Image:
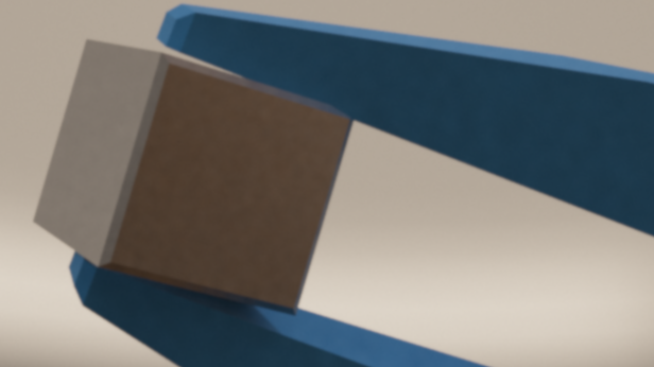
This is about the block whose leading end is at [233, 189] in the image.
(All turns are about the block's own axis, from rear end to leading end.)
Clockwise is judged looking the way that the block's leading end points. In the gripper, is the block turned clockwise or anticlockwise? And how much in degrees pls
Clockwise, 2.7 degrees
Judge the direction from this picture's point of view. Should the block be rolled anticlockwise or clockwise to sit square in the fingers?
Clockwise
